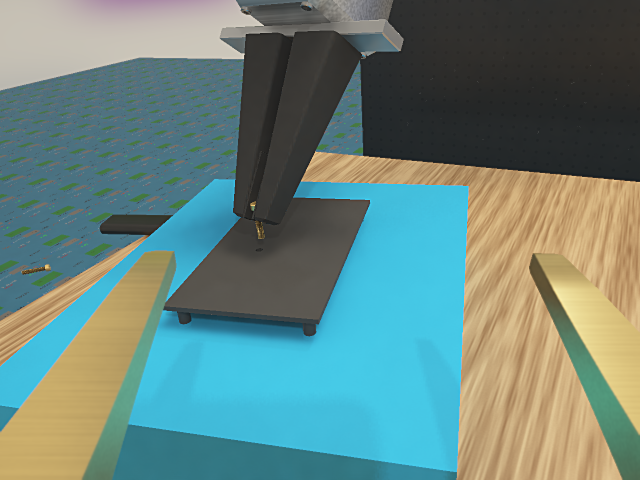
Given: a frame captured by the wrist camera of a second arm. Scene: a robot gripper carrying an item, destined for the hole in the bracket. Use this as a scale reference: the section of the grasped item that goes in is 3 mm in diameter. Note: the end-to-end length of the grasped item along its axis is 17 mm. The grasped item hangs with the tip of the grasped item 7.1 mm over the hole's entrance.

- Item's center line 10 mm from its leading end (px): [257, 217]
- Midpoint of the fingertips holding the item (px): [255, 220]
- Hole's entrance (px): [259, 249]
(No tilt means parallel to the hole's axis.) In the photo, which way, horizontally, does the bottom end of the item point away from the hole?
Right
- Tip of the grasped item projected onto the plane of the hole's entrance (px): [263, 251]
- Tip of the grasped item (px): [261, 237]
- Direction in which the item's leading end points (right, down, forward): [0.12, 0.89, 0.44]
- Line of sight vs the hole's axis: 63°
